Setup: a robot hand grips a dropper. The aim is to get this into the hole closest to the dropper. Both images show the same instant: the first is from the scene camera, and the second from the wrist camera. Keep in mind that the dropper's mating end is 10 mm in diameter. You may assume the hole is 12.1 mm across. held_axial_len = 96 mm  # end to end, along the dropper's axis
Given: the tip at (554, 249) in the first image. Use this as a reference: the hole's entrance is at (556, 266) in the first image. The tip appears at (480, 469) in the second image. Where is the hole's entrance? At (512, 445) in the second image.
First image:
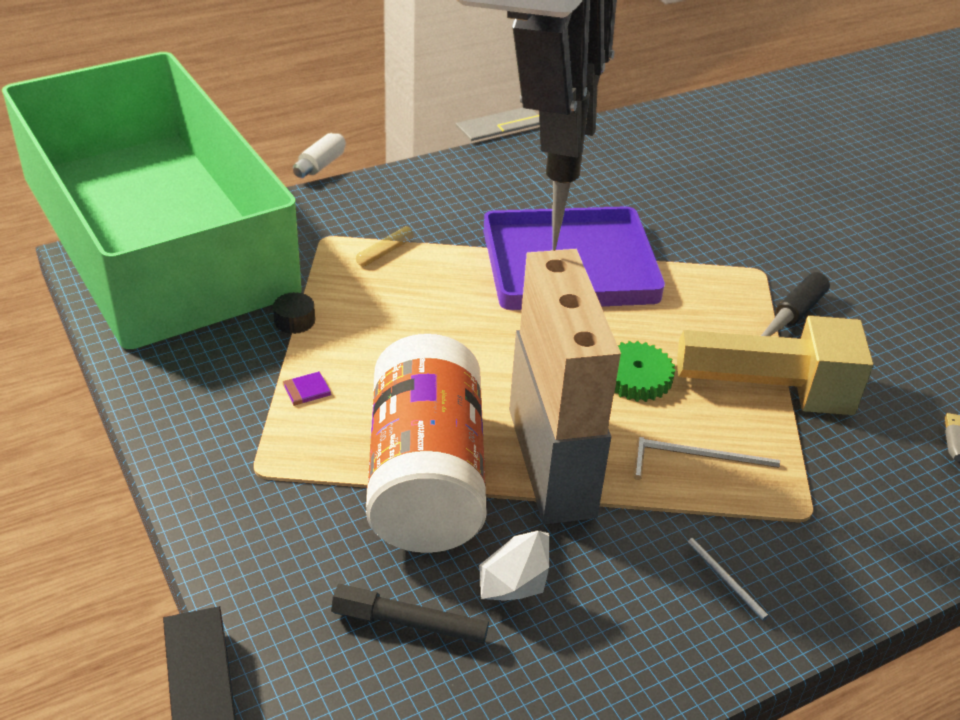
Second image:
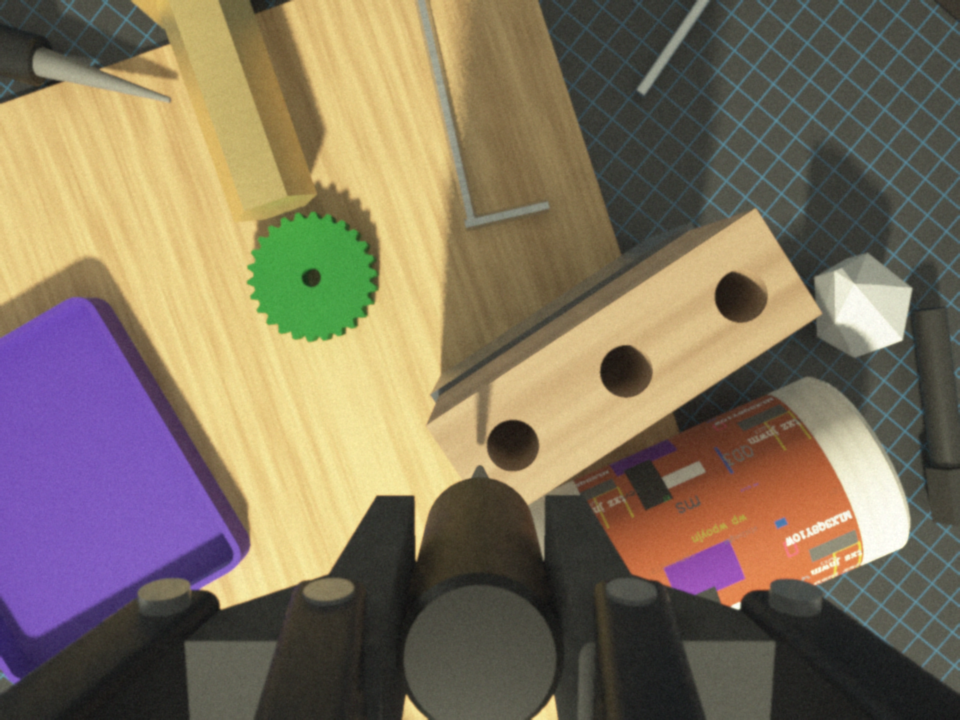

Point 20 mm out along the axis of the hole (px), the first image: (560, 235)
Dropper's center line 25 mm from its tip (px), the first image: (558, 211)
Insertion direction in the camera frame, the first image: [-0.05, 0.75, 0.66]
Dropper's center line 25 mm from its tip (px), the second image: (480, 496)
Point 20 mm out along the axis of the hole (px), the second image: (517, 463)
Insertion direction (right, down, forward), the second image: [0.00, -0.07, 1.00]
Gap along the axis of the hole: 4.4 mm
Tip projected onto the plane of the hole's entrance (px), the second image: (479, 465)
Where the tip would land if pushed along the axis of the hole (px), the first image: (553, 256)
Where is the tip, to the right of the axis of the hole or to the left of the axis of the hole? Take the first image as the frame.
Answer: Left
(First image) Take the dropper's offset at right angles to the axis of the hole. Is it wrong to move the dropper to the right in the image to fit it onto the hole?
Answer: No
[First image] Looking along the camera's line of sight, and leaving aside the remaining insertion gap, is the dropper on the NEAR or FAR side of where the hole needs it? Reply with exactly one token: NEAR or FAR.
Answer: FAR
